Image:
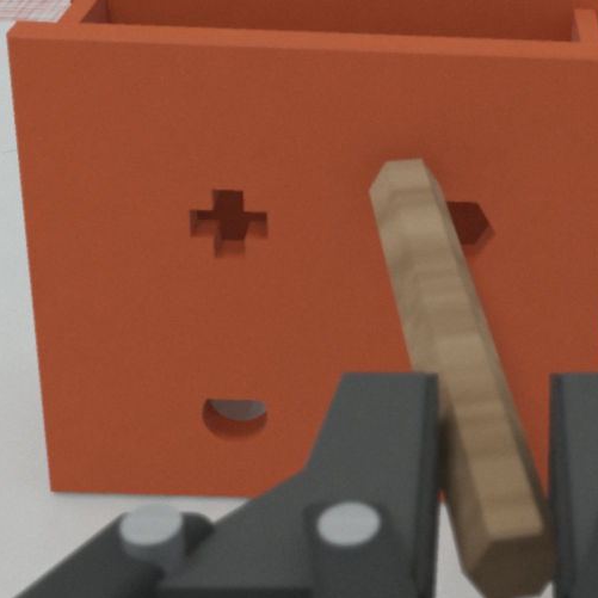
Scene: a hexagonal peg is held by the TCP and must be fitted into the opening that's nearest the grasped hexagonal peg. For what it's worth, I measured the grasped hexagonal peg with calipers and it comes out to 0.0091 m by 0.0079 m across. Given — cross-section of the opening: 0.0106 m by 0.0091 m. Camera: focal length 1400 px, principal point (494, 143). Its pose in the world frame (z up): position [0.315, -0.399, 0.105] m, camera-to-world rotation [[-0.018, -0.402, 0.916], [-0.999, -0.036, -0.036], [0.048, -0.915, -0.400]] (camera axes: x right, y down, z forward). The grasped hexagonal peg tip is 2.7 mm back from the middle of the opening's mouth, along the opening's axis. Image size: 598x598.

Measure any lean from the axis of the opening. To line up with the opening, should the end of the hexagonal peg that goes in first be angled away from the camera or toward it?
away
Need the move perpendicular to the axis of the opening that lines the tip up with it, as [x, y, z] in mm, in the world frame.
[0.0, -7.0, -7.8]
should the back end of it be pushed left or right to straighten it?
left
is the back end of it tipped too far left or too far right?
right
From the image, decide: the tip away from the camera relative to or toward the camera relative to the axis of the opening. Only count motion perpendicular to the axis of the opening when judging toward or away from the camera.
toward
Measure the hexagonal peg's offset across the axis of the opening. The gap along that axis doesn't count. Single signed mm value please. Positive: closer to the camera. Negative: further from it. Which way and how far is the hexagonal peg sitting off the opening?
7.7
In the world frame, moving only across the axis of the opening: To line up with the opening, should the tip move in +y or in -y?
-y
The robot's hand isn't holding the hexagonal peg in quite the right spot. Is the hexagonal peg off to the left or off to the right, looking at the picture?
It's off to the left.
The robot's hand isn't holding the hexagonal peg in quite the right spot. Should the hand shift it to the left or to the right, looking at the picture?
It should shift it to the right.
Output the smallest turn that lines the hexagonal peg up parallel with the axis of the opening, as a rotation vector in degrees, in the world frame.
[0, 2, -10]
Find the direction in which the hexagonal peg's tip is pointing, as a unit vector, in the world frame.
[0.98, 0.17, 0.03]
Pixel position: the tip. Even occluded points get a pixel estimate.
(404, 186)
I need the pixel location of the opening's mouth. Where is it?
(456, 232)
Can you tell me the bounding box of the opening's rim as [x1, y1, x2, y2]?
[418, 201, 493, 263]
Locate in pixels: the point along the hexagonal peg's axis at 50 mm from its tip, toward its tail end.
(473, 422)
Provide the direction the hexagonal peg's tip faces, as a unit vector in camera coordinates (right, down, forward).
[-0.19, -0.43, 0.88]
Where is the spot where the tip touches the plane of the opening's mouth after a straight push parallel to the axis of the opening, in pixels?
(404, 177)
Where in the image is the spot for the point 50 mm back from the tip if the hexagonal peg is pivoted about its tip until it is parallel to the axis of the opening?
(382, 410)
